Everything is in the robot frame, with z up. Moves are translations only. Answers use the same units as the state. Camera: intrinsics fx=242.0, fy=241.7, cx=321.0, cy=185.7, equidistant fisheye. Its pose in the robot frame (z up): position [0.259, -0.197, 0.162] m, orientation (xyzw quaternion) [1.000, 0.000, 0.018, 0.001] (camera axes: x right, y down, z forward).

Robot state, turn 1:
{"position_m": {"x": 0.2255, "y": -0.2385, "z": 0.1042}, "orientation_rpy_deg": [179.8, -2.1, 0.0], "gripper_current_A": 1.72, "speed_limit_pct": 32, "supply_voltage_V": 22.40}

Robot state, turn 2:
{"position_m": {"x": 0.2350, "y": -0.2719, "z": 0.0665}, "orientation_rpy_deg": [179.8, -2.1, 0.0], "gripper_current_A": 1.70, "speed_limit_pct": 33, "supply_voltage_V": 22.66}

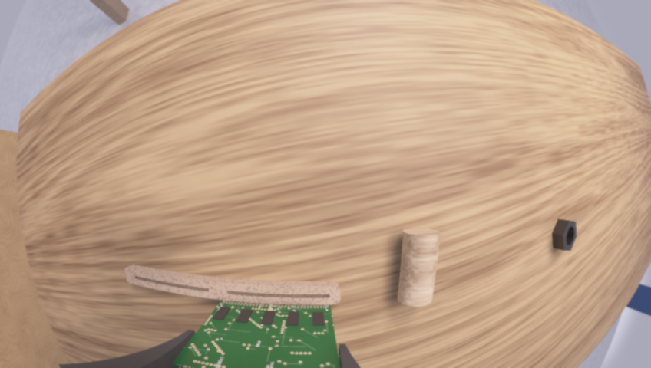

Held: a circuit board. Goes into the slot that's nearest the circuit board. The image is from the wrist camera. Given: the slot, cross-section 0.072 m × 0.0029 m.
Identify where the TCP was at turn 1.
{"x": 0.2255, "y": -0.2385, "z": 0.1042}
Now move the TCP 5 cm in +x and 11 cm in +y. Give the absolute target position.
{"x": 0.2850, "y": -0.1619, "z": 0.0665}
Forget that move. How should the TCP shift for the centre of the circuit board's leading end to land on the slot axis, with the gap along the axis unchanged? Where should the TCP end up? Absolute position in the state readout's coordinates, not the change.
{"x": 0.2349, "y": -0.2719, "z": 0.0665}
